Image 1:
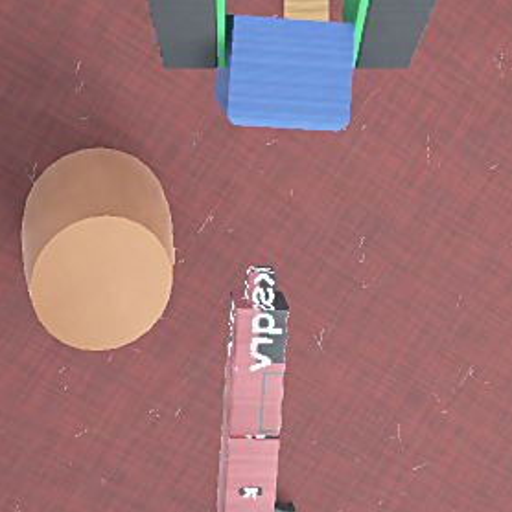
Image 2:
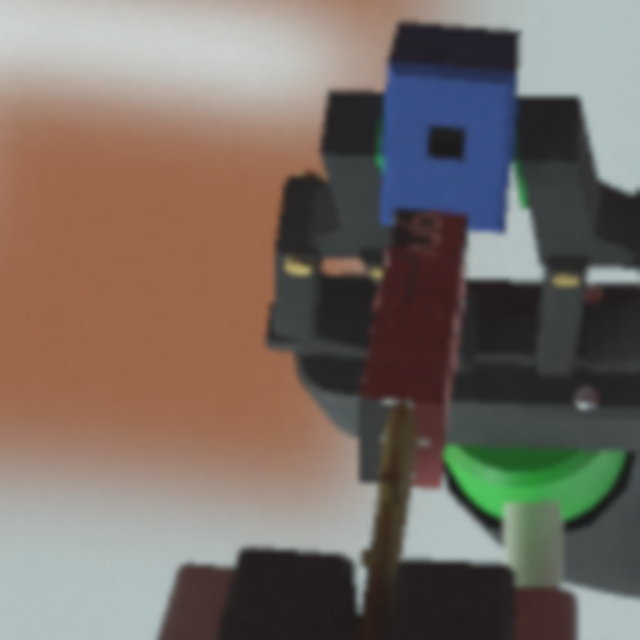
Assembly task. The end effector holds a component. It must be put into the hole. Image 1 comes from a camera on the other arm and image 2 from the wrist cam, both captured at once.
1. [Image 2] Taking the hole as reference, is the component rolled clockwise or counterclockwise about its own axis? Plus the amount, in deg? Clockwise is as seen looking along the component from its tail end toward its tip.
Unclear from this view: somewhere between 15 degrees clockwise and 17 degrees counterclockwise. A closer look or another angle would help.

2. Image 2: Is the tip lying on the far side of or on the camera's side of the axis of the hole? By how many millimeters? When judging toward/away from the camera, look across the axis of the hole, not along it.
2 mm to the camera's side

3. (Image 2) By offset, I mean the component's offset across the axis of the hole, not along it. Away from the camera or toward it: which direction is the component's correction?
Away from the camera.
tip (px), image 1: (261, 269)
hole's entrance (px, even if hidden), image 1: (274, 116)
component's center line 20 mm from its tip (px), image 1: (252, 391)
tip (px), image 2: (432, 223)
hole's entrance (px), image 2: (446, 143)
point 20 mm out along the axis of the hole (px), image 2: (435, 216)
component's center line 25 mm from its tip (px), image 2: (415, 344)
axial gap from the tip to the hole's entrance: 26 mm
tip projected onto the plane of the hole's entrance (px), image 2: (447, 128)
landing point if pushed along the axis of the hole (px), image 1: (272, 115)

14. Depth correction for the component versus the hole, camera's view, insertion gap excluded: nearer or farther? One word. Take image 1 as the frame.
nearer

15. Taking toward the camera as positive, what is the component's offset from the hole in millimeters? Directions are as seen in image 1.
-2 mm
